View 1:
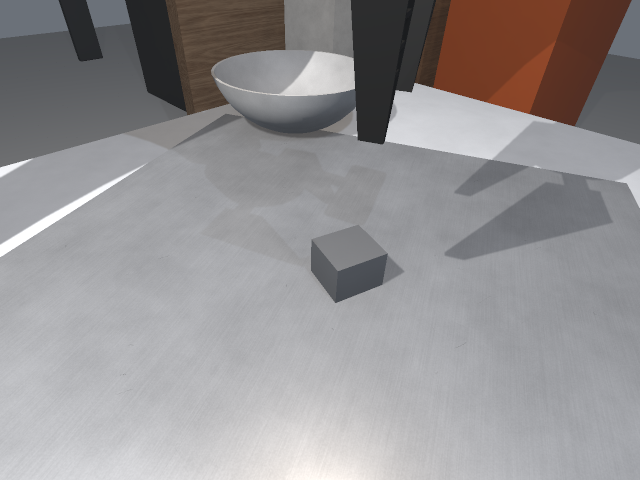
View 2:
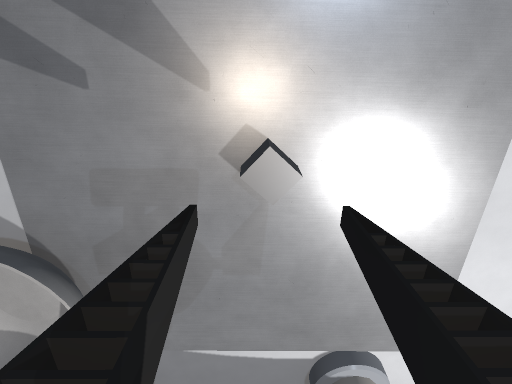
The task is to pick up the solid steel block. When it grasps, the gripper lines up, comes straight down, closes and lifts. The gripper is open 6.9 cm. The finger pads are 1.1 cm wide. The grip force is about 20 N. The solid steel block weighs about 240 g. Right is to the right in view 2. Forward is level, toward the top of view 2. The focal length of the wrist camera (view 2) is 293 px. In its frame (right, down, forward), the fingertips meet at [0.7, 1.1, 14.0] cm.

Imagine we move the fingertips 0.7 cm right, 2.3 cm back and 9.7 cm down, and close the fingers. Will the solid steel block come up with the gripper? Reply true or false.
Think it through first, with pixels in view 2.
Open fingertips: [228, 182] and [313, 183]
Their height above the table: 1.2 cm
Way in: clear.
The fingers overlap it by 1.4 cm from their tips.
They meet a corner or a slope.
That's too steep for friction to hold.
Answer: false
